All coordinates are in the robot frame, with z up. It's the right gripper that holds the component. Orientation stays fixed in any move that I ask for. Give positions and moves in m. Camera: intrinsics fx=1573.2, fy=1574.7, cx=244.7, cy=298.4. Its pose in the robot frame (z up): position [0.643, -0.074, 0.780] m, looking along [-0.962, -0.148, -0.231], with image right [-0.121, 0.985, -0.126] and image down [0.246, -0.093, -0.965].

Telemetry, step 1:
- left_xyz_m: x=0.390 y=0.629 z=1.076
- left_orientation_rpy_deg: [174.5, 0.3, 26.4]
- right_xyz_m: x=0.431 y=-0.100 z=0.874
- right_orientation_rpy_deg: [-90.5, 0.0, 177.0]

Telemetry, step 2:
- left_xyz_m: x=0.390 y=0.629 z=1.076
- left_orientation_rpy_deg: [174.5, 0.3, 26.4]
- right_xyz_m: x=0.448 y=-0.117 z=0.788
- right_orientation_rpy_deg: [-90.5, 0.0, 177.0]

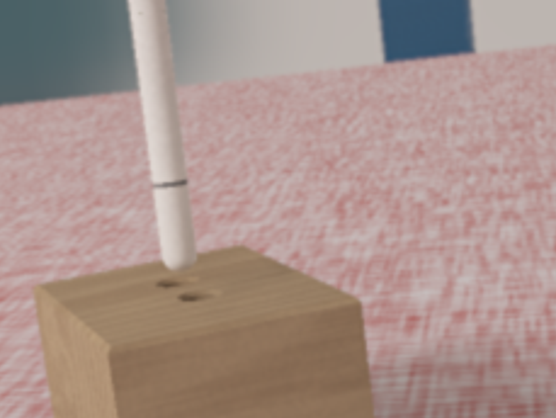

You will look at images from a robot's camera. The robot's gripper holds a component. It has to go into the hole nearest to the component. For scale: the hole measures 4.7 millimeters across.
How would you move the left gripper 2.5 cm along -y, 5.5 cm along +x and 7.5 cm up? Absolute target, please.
x=0.445 y=0.604 z=1.151

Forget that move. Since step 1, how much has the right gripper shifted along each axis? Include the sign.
x=0.017 y=-0.017 z=-0.086
